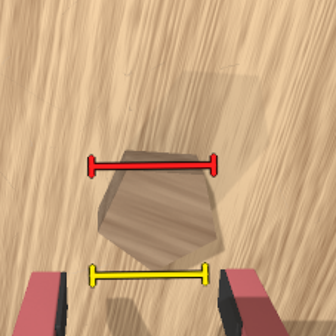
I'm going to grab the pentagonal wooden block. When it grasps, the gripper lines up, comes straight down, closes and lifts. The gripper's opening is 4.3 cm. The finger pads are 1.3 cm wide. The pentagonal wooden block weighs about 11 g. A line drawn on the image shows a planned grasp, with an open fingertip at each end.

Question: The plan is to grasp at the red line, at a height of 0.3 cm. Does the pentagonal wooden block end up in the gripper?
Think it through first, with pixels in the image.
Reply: Open fingertips: (91, 166) and (213, 165)
Way in: clear.
The fingers overlap it by 1.3 cm from their tips.
Width at the pads: 3.1 cm
Once gripped, the pads press on it about 20° from head-on.
Weight: about 11 g
Center of mass: (157, 206), 1.4 cm horizontally from the middle of where it's gripped
The pads can hold that.
Answer: Yes.
